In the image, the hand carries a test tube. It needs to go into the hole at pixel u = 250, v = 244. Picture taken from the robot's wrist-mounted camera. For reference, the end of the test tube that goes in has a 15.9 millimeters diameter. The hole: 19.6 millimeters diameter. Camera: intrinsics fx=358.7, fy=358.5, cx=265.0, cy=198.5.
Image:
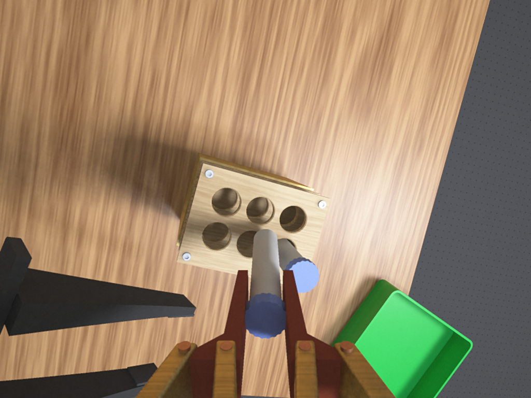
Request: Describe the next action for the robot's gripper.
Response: Tilt the test tube's tail end 11.3° to the right and 8.6° toward the top of the picture, pivoting on its tip. Move the test tube 9 mm to the left and 6 mm toward the bottom of the picture. Then push it straight in.
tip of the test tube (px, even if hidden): (265, 239)
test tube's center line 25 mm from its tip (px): (265, 256)
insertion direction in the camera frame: [-0.20, -0.17, 0.97]
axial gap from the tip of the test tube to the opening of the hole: 10 mm
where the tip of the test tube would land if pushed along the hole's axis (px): (262, 235)
